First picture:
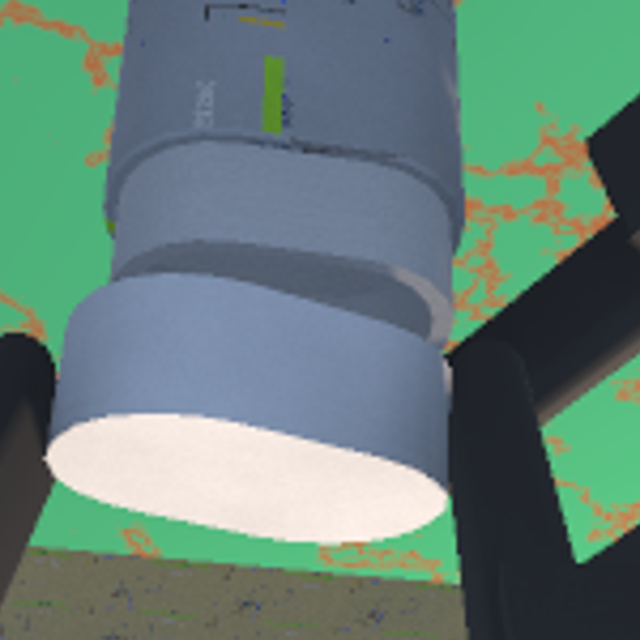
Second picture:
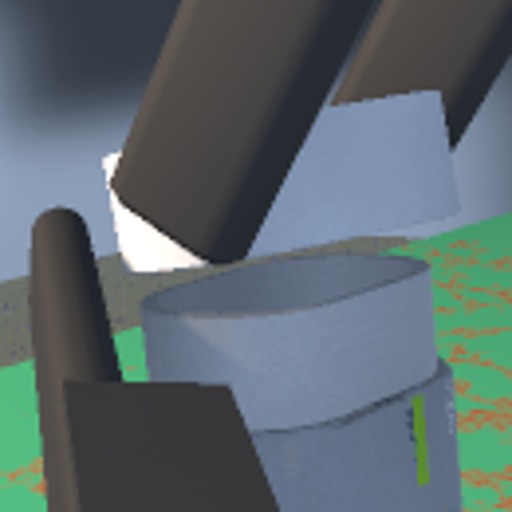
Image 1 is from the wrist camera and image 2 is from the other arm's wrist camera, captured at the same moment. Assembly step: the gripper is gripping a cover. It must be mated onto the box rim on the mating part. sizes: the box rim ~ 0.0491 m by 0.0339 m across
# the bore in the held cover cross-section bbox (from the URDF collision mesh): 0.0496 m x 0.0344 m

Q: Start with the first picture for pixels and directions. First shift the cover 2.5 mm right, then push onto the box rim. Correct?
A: No. Swing the cover's tail end 2° right and 7° closer to the camera, pivoting on its leading end. Twist it 15° counterclockwise, as seen from its tail end. Then make that move, and guide it straight on.
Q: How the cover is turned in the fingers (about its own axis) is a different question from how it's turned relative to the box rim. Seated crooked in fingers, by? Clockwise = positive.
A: +27°
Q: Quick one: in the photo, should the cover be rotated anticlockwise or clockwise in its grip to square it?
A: It should be rotated anticlockwise in its grip.
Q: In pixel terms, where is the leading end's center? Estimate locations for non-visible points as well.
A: (261, 357)
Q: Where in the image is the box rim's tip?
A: (280, 322)
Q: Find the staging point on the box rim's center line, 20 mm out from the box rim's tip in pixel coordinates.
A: (276, 444)
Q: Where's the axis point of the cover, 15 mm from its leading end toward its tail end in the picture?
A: (252, 457)
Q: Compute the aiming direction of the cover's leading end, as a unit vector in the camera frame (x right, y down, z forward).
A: [0.06, -0.92, 0.39]
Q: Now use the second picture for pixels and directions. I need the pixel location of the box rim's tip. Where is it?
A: (283, 282)
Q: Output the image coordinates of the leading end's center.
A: (288, 242)
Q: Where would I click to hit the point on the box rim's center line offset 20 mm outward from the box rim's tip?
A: (271, 160)
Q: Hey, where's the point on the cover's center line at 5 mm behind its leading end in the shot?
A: (282, 212)
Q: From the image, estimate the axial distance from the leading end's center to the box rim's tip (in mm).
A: 6.2 mm
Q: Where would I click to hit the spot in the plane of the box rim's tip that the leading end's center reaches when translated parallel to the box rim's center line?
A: (291, 279)
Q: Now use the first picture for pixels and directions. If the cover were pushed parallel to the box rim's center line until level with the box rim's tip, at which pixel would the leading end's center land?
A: (263, 321)
